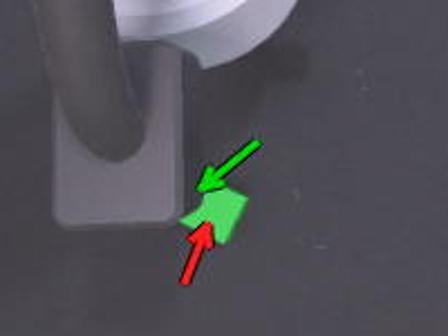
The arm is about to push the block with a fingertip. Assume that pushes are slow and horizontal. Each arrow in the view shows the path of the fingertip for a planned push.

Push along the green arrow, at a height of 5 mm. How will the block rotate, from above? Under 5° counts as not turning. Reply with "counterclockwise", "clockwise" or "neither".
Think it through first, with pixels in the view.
The push goes from (256, 143) to (202, 187).
In the view, it goes mostly left.
The center of mass is at (214, 209).
The push's line passes above the center of mass.
Pushing left, above the center of mass, turns it counterclockwise.
Answer: counterclockwise
